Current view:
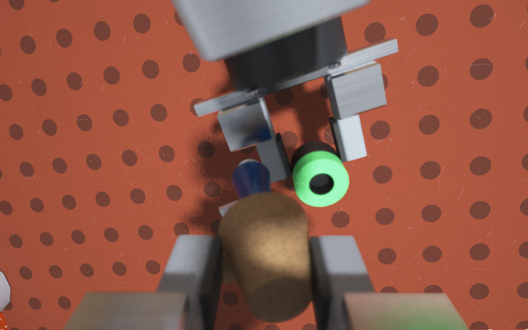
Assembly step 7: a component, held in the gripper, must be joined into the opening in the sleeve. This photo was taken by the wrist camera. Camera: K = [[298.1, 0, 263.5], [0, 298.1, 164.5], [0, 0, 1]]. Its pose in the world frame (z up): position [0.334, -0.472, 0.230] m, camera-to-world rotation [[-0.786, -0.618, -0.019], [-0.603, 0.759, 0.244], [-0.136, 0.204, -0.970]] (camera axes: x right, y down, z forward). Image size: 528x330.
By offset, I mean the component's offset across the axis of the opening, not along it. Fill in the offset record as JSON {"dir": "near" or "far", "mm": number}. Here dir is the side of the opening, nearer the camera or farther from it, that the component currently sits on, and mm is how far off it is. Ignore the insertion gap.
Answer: {"dir": "near", "mm": 13.0}
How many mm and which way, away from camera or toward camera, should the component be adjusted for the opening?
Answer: 13.0 mm away from the camera.
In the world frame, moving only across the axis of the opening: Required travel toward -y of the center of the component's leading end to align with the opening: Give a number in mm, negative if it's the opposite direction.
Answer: +13.5
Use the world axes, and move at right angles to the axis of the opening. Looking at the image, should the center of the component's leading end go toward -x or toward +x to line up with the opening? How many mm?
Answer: -x, 31.0 mm
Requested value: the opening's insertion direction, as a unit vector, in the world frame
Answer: [0.25, -0.12, -0.96]
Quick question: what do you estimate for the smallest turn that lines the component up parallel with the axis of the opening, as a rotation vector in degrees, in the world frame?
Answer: [-5, 7, -2]
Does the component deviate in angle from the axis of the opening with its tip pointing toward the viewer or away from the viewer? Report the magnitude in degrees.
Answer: Toward, 2°
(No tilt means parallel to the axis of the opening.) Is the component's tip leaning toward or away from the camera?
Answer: It's leaning toward the camera.
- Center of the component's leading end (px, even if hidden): (249, 169)
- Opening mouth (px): (321, 184)
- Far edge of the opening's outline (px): (322, 195)
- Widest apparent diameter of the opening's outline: 26 px
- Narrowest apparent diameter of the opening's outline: 22 px
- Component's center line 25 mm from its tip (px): (256, 200)
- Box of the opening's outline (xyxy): [308, 173, 334, 195]
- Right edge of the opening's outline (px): (334, 182)
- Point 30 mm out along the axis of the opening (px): (335, 224)
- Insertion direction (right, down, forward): [0.01, -0.44, 0.90]
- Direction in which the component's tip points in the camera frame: [-0.15, -0.44, 0.89]
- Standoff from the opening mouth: 1.8 mm
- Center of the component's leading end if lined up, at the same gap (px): (322, 186)
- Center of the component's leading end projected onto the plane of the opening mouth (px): (249, 168)
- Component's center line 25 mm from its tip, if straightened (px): (245, 200)
